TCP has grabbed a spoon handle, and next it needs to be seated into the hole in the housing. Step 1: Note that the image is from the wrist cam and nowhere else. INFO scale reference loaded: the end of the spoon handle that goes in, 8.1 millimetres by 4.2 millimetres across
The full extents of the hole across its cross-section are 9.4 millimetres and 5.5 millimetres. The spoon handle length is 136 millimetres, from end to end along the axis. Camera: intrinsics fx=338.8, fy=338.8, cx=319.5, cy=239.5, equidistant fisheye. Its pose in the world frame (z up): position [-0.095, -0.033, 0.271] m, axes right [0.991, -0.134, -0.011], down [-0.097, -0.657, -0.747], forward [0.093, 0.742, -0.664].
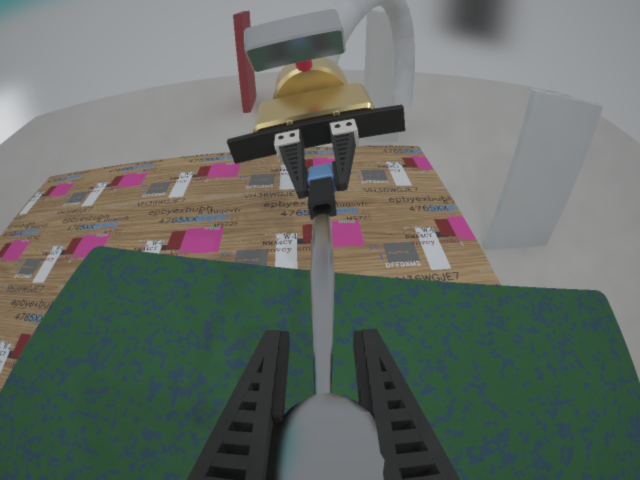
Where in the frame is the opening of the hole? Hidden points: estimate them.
(322, 209)
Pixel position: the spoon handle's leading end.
(321, 216)
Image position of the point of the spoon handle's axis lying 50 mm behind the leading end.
(322, 279)
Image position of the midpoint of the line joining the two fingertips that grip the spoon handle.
(321, 336)
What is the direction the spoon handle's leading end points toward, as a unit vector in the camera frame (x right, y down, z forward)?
[0.00, -0.46, 0.89]
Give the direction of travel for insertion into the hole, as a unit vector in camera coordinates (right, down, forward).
[0.00, -0.46, 0.89]
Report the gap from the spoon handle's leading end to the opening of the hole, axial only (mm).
9.2 mm
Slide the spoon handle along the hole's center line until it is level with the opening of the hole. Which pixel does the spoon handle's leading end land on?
(321, 208)
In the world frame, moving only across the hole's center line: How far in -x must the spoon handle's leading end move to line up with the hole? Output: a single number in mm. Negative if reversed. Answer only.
-0.1
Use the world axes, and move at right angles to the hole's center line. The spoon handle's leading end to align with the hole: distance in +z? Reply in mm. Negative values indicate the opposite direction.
-0.5
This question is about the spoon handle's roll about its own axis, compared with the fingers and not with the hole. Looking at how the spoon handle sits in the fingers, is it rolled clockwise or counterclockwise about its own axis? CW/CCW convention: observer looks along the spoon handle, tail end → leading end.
counterclockwise
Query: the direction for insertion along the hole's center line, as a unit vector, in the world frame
[0.13, 0.96, -0.24]
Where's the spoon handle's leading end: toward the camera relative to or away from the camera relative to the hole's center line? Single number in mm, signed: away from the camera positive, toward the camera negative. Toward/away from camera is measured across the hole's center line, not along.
-0.5
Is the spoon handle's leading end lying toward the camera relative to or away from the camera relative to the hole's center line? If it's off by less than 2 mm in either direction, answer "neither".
neither
